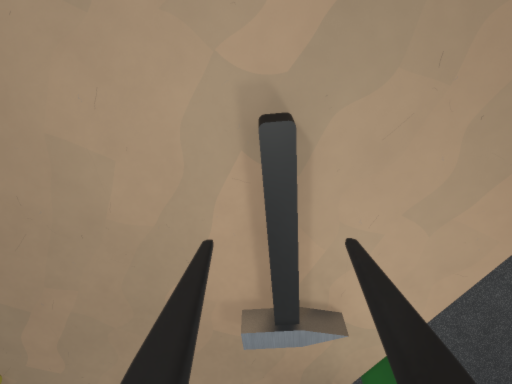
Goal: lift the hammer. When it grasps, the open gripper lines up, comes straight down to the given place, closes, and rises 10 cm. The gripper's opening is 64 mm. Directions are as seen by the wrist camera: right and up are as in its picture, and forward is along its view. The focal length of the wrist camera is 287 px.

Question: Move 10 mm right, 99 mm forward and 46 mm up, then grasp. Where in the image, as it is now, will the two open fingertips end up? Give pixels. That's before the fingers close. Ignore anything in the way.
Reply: (243, 166) and (320, 165)

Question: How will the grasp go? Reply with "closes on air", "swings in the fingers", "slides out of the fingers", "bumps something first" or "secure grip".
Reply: swings in the fingers

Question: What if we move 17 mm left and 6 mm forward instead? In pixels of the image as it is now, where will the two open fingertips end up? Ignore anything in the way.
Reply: (180, 240) and (307, 239)

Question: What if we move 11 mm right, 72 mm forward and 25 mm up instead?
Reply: (243, 191) and (330, 190)
